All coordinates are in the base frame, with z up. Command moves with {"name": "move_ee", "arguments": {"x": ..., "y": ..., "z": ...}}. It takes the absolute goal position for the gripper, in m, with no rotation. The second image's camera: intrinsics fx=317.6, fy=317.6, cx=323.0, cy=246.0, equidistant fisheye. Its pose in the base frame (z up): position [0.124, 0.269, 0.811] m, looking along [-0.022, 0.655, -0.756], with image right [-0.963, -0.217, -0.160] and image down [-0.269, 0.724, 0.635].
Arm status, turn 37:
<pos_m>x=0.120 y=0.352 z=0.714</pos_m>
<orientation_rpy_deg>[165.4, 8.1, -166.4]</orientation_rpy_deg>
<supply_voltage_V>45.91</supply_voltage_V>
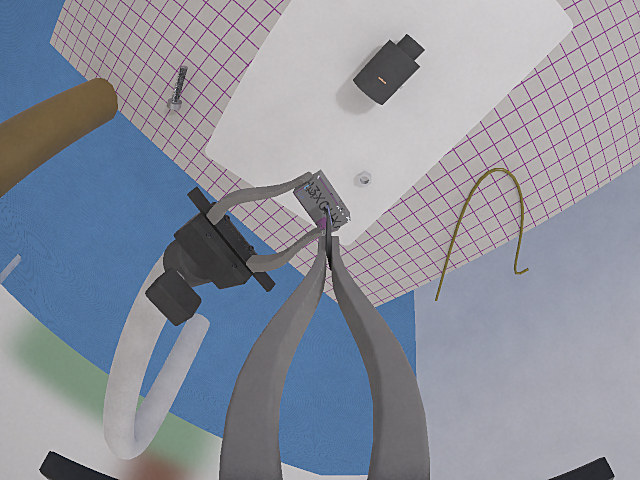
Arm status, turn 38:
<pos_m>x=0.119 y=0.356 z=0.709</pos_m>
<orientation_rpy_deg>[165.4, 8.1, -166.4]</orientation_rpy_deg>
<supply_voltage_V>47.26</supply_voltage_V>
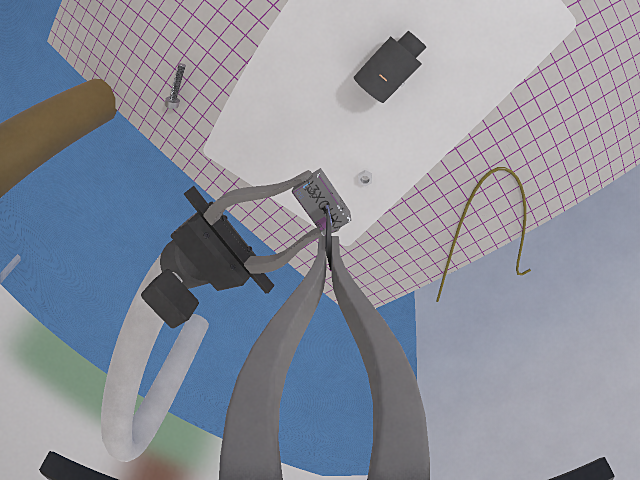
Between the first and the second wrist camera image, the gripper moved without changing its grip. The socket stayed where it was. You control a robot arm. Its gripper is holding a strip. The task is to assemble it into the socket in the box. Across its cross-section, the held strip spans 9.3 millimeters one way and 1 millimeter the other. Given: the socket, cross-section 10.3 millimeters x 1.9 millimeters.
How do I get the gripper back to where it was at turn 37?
{"name": "move_ee", "arguments": {"x": 0.120, "y": 0.352, "z": 0.714}}

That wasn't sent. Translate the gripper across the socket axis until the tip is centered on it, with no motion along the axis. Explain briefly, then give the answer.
Now at x=0.119 y=0.356 z=0.709
Move by x=0.000 y=0.003 z=0.001
x: 0.119 + 0.000 = 0.119
y: 0.356 + 0.003 = 0.359
z: 0.709 + 0.001 = 0.710
Final answer: {"name": "move_ee", "arguments": {"x": 0.119, "y": 0.359, "z": 0.710}}

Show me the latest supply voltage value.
47.26 V
